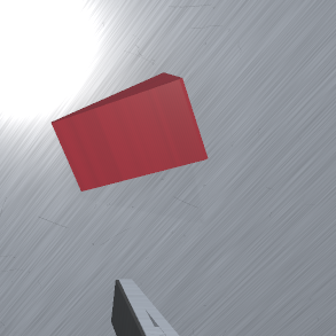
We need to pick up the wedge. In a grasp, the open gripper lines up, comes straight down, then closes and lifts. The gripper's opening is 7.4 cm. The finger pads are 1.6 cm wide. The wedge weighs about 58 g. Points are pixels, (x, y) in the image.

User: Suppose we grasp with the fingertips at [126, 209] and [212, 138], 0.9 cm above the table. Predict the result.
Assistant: A finger catches its edge, and pushes it aside.
